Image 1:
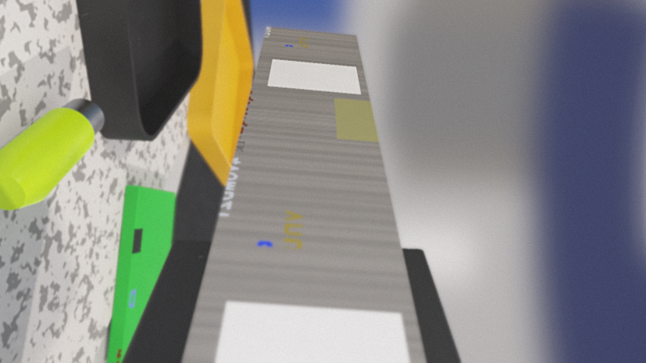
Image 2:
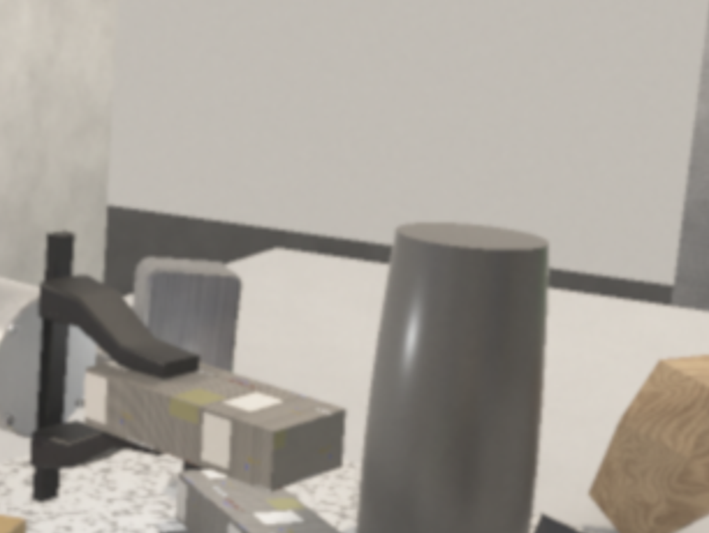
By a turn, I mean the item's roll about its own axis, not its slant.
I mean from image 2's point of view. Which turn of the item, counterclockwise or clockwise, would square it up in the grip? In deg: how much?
Clockwise, 3.2°
